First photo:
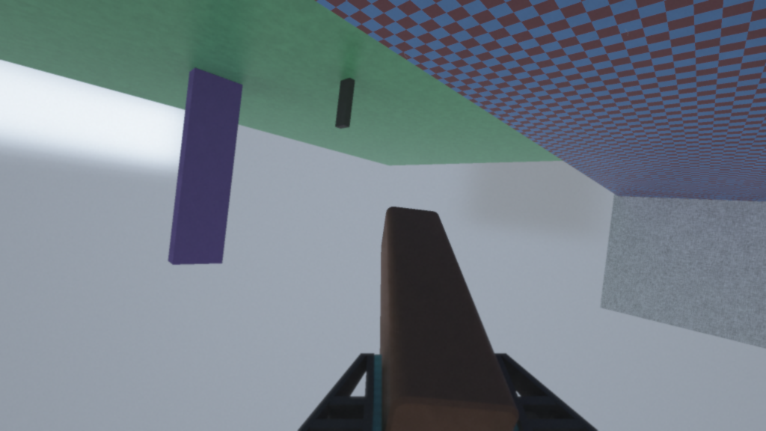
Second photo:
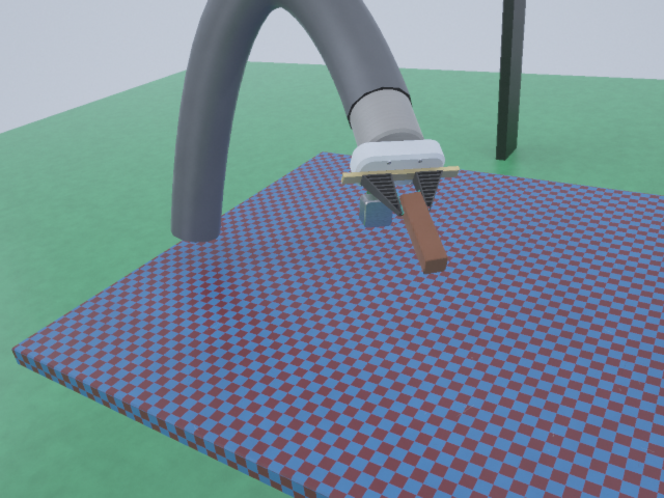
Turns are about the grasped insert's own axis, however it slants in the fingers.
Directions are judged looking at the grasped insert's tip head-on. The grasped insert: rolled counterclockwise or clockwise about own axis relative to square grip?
counterclockwise
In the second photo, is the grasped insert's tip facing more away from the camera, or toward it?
toward
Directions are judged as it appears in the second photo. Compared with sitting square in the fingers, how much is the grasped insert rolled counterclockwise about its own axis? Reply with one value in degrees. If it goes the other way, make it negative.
+7
